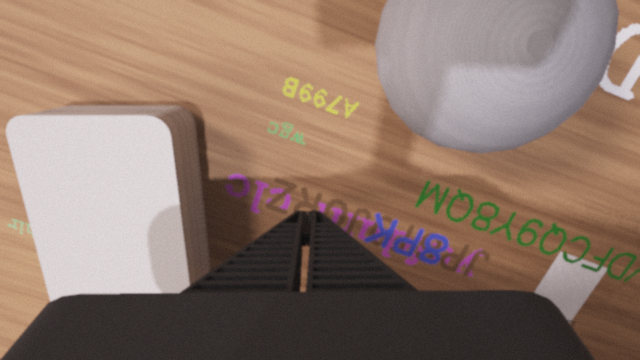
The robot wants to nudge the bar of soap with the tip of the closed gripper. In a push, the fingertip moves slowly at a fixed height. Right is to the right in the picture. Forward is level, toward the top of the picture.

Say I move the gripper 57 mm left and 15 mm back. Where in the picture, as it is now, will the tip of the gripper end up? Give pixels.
(171, 250)

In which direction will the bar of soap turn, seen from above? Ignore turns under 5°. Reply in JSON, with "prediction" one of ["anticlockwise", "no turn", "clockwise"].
{"prediction": "clockwise"}
